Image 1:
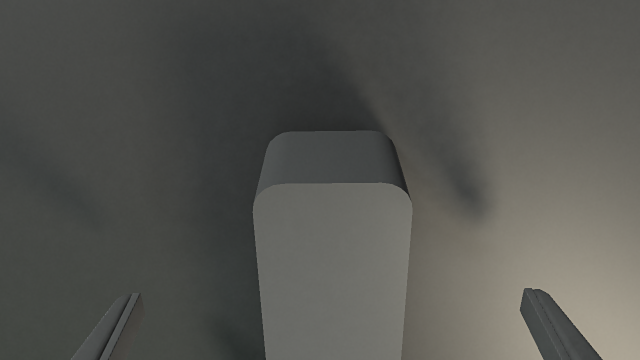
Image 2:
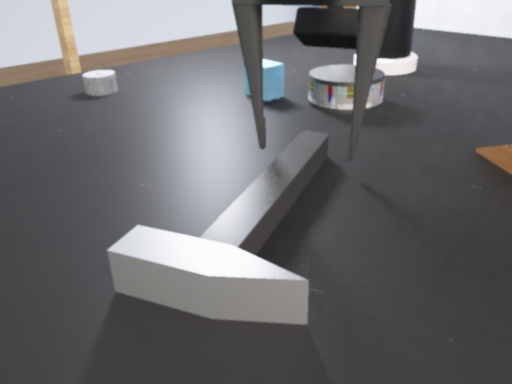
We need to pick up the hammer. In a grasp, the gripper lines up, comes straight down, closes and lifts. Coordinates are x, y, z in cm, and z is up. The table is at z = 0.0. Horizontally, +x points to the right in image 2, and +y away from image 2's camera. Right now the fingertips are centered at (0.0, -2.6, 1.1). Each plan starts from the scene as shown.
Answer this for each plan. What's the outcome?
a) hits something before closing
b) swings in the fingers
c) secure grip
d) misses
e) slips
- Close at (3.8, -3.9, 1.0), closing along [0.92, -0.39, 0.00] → a
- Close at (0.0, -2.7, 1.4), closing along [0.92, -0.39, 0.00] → b
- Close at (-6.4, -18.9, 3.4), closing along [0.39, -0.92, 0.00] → d
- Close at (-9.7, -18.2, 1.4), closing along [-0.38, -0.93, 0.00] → c
